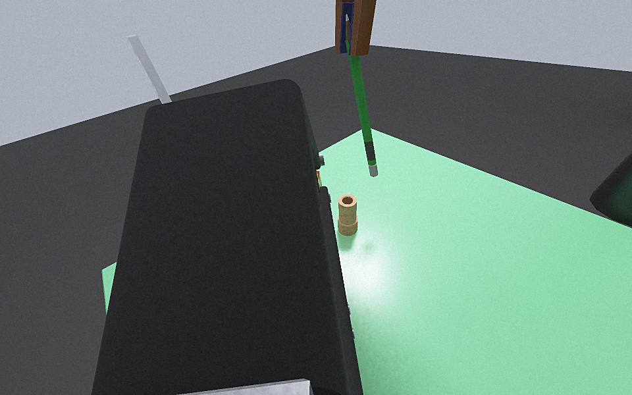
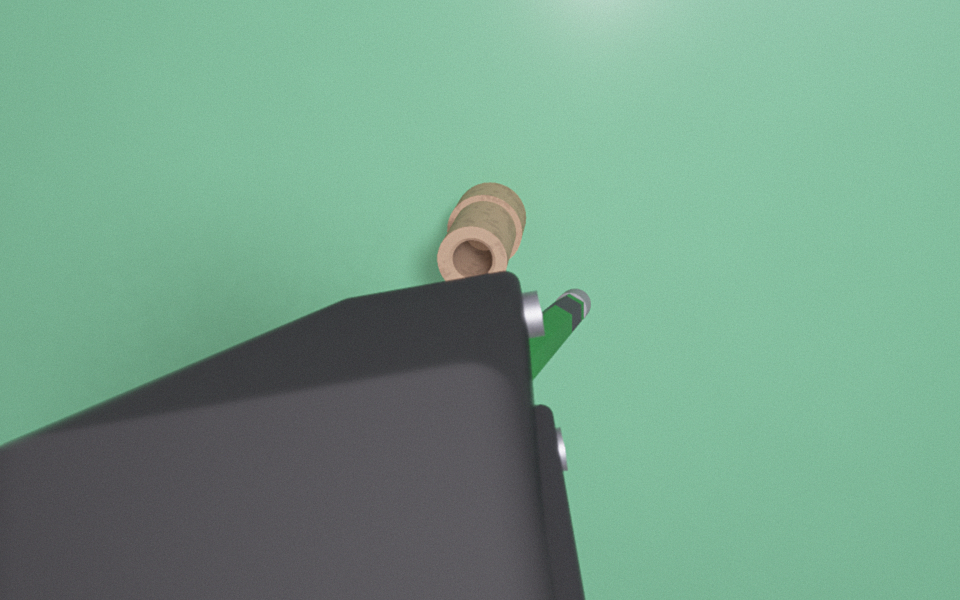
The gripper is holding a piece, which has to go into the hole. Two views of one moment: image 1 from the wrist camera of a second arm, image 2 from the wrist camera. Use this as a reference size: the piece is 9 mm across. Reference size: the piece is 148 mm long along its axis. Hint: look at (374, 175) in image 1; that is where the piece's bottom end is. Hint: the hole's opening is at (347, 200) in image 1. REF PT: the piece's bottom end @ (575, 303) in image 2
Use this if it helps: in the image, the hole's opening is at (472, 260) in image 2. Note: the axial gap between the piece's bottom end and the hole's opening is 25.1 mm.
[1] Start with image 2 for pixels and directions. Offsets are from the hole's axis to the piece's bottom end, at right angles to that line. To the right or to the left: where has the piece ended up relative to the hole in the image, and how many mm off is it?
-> To the right, 32.7 mm
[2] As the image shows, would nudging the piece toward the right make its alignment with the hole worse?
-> Yes
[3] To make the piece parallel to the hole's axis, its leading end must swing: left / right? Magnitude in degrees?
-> Left, 8 degrees
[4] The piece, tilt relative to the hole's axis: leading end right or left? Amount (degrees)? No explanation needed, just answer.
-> Right, 8 degrees
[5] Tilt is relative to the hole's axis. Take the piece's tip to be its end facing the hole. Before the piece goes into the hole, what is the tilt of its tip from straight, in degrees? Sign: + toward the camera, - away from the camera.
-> -12°
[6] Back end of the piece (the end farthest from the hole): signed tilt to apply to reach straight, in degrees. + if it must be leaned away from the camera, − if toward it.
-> 12°
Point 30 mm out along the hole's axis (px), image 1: (347, 180)
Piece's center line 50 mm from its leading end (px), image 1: (366, 132)
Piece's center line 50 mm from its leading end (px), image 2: (550, 328)
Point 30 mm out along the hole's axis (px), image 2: (458, 292)
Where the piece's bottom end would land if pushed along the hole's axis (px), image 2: (577, 275)
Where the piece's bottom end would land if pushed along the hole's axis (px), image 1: (372, 191)
